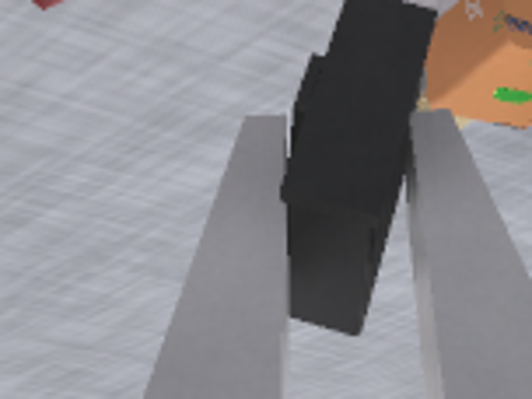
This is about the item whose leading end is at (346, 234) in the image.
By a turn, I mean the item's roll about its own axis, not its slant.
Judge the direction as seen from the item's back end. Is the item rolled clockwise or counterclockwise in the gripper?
Clockwise
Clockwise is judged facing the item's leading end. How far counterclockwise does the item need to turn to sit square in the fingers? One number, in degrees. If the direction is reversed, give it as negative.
-18
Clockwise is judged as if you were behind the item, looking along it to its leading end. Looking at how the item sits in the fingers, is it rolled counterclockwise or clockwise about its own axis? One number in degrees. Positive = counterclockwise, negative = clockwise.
-18
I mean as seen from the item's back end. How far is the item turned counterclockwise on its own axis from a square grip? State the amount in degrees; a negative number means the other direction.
-18
